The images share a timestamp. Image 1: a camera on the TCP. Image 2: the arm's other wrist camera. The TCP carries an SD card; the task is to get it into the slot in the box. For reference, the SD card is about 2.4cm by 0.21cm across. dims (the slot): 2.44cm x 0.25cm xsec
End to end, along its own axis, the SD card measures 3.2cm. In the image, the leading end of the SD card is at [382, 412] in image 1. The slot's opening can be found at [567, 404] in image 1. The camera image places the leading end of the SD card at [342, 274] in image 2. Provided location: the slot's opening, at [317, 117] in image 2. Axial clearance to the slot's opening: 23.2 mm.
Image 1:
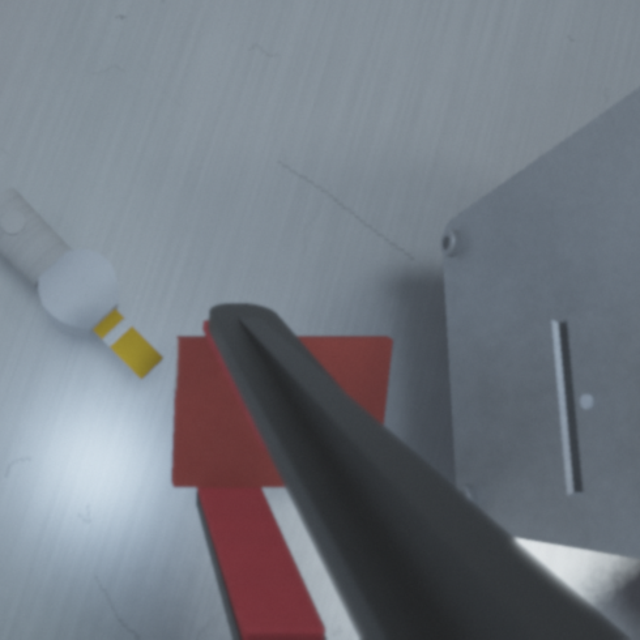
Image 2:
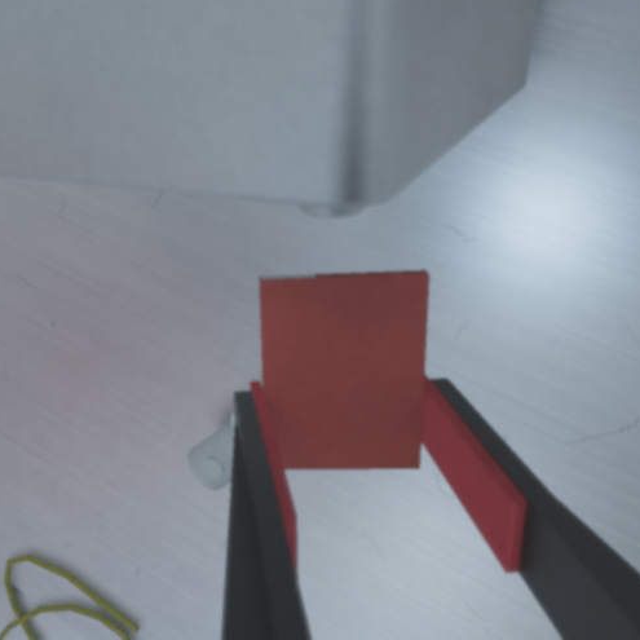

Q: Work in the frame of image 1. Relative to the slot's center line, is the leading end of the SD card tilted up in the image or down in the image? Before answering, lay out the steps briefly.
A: Leading end at [382, 412]
30 mm back along its center line: [187, 412]
If it were straight, that would be at [186, 403]
The difference has a component of 9.0 px down in the image
At about 6.52 px/mm, that's 9.0 / 6.52 = 1.4 mm
Its back end leans asin(1.4 / 30) = 3° that way, so its leading end points up in the image
So: Up
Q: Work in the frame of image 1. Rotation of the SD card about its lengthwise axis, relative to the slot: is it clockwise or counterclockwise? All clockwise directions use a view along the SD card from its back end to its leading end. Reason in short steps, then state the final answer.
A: Across its leading end, its midline runs from [375, 484] to [390, 337]
Matched to the slot, that would run from [390, 493] to [375, 335]
So it's rolled about 25° clockwise
So: Clockwise
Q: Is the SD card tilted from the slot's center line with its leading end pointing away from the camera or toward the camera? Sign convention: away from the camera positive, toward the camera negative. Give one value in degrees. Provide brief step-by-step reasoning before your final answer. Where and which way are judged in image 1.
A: If it were straight, the SD card would be seen about 69° from end-on
It's seen about 67° from end-on
Its back end leans 69 - 67 = 2° toward the camera, so its leading end points away from the camera
So: 2
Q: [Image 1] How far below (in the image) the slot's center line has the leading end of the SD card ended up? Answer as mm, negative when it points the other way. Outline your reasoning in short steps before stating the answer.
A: Leading end at [382, 412], slot at [567, 404]
Gap along the axis ≈ 23.2 mm
Pushed straight in, it lands at [539, 420]
Its miss has a component of 16.9 px down in the image
Scale that way ≈ 6.85 px/mm
Offset = 16.9 / 6.85 = 2.5 mm
So: 2.5
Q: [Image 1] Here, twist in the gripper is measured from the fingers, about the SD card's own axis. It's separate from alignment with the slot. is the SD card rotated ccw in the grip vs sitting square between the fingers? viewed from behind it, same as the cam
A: yes
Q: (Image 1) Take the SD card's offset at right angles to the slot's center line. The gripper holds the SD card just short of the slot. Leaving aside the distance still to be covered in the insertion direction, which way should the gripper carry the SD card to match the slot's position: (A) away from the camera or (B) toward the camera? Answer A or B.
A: B
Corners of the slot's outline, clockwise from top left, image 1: [554, 322], [564, 319], [580, 492], [569, 491]
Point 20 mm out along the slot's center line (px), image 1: [423, 397]
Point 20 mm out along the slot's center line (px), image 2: [313, 267]
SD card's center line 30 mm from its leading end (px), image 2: [340, 455]
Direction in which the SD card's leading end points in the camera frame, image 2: [-0.07, -0.94, -0.33]
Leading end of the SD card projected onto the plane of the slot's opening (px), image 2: [349, 109]
